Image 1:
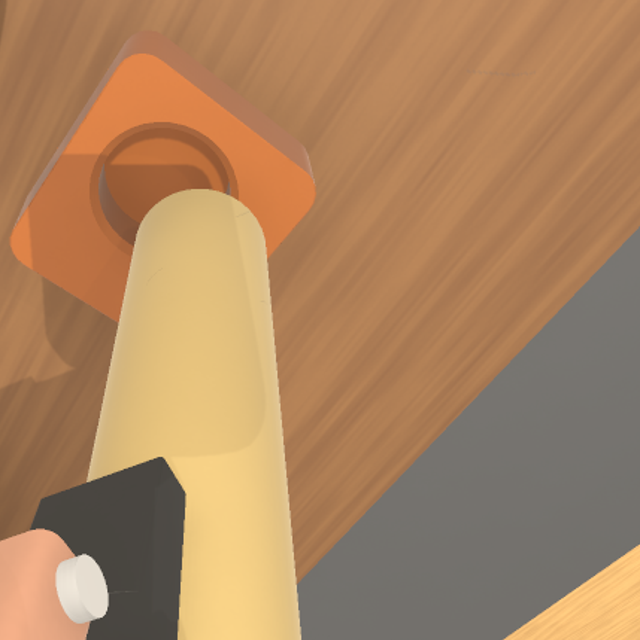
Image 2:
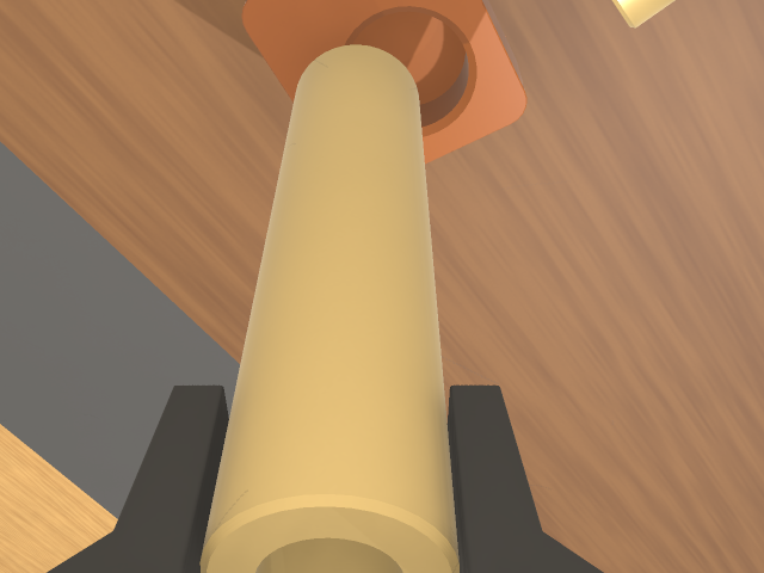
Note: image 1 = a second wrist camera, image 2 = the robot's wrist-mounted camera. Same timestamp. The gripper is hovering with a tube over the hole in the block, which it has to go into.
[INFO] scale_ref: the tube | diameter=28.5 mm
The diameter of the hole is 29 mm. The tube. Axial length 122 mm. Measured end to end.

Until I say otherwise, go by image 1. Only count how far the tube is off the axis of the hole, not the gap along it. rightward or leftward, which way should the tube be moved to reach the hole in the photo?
leftward
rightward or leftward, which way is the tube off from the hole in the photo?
rightward
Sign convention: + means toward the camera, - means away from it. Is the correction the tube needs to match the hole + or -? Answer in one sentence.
The correction is +.
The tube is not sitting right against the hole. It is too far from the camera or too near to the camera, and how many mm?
Too far from the camera, by 8 mm.
